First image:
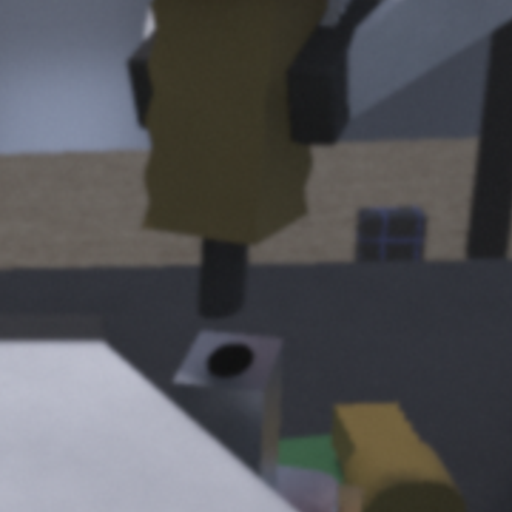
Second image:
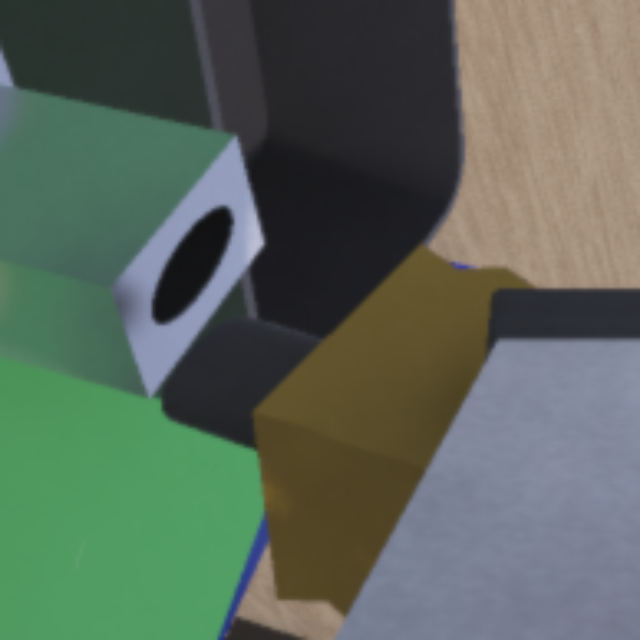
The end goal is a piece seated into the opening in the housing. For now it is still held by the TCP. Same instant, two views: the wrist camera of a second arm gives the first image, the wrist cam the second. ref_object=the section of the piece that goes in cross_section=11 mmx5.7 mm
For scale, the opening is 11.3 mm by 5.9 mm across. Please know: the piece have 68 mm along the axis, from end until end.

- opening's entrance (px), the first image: [230, 359]
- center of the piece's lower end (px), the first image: [221, 308]
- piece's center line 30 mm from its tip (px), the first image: [236, 90]
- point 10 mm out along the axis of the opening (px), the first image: [231, 291]
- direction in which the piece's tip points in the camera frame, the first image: [0.00, 0.94, 0.35]
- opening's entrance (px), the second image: [194, 264]
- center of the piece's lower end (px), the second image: [207, 365]
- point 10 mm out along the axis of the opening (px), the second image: [309, 292]
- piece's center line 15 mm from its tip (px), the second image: [381, 423]
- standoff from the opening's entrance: 0.46 cm
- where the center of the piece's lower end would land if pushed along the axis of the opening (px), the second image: [153, 351]
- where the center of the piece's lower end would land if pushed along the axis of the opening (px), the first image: [220, 338]

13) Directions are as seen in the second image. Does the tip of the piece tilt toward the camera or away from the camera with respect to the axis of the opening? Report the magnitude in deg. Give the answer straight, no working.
away, 4°

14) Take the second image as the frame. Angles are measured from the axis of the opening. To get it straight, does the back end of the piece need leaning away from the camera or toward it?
Away from the camera

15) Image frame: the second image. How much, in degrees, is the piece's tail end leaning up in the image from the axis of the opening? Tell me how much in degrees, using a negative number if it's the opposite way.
-2

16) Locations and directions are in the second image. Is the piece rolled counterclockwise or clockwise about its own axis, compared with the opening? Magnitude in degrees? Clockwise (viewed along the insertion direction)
clockwise, 11°

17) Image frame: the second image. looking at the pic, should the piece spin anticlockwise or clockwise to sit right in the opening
anticlockwise

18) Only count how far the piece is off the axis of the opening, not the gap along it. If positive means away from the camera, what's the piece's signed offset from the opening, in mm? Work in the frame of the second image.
-1.9 mm

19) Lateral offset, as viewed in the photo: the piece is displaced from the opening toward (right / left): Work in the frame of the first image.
Left

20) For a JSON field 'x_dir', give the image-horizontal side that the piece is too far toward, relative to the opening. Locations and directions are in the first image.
left

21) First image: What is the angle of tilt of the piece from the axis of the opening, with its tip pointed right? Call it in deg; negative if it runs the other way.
-3

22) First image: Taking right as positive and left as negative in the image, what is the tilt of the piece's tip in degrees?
-3°

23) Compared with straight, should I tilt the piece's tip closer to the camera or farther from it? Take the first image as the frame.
Farther from the camera.
